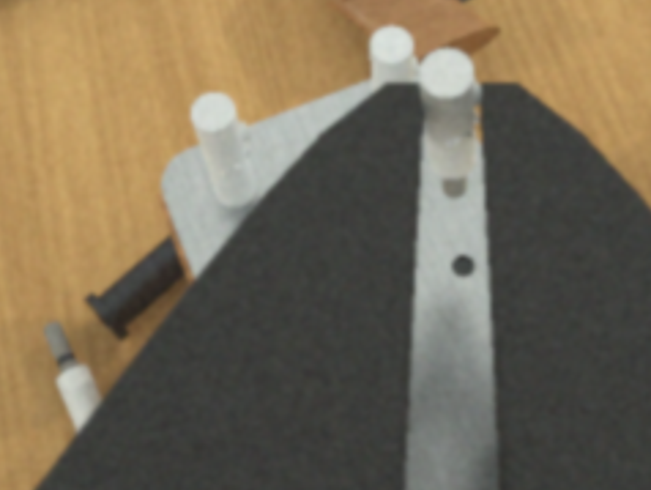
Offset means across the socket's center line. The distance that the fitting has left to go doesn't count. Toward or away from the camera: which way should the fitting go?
Toward the camera
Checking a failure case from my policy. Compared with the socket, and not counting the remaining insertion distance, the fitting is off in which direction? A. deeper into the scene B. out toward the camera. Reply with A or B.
A
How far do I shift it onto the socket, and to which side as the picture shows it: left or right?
2.0 mm to the right
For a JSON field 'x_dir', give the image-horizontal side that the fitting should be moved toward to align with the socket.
right
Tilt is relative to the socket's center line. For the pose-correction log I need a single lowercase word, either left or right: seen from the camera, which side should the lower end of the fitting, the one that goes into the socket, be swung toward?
left
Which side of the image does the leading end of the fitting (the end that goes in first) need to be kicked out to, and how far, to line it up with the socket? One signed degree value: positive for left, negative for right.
2°
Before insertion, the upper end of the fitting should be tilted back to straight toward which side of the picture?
Right
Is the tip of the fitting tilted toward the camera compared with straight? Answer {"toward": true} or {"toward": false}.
{"toward": false}
